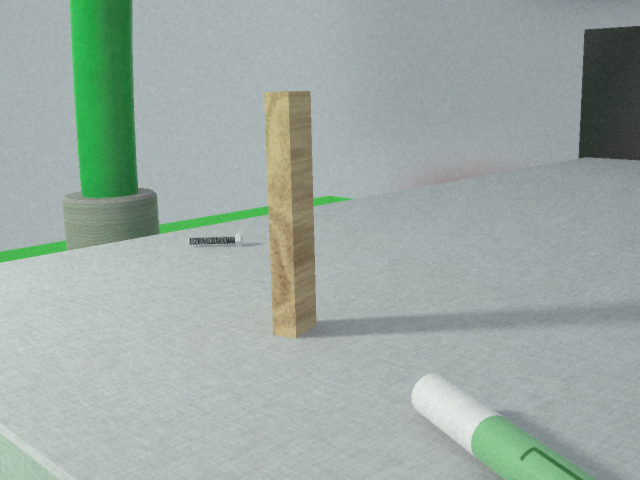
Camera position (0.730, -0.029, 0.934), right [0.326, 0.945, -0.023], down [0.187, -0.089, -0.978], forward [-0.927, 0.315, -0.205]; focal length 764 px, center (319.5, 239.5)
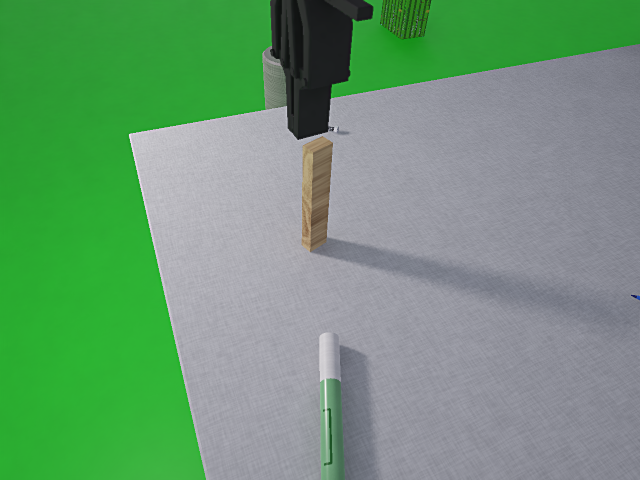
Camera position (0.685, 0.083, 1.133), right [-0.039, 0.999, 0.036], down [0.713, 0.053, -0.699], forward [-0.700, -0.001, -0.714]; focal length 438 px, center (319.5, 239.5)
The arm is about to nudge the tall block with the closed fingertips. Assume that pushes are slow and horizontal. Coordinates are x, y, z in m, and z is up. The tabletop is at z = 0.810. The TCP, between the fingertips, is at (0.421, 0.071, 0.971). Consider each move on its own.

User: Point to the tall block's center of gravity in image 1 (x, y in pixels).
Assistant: (291, 214)

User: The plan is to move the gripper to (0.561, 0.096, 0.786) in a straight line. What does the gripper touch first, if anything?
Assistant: The marker

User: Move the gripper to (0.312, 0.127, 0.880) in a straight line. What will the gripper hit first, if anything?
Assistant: The tall block

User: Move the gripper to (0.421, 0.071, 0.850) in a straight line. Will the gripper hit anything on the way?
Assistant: No.

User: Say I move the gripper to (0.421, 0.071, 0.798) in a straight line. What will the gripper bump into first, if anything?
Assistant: The table
